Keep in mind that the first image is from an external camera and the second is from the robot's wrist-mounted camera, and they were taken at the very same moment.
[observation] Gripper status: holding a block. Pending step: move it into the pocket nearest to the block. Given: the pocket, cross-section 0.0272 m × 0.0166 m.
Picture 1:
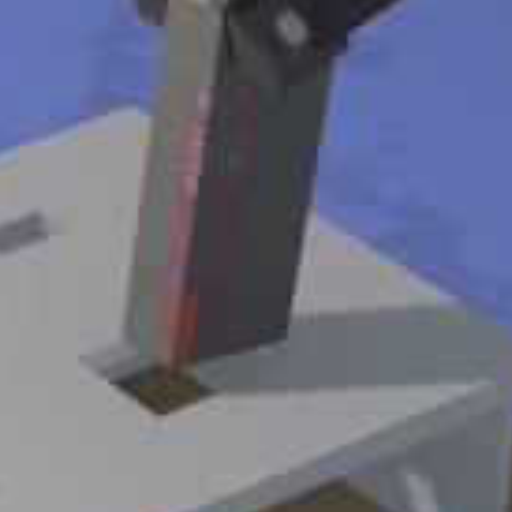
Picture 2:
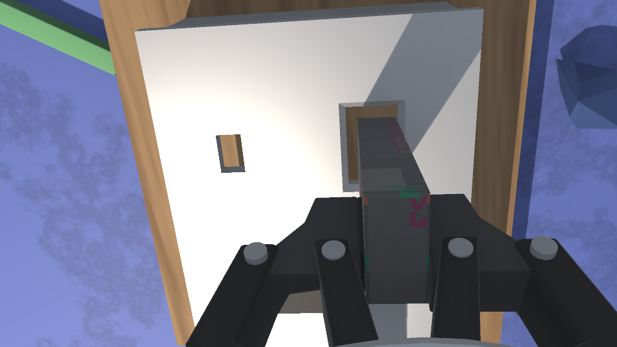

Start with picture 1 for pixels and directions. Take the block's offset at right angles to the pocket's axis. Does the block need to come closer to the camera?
No.
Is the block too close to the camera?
Yes.
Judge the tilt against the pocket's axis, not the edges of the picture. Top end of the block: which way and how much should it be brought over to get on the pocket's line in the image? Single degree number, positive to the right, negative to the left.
-6°
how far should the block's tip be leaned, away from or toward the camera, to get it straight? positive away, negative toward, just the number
+5°
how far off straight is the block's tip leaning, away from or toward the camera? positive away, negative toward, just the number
-5°
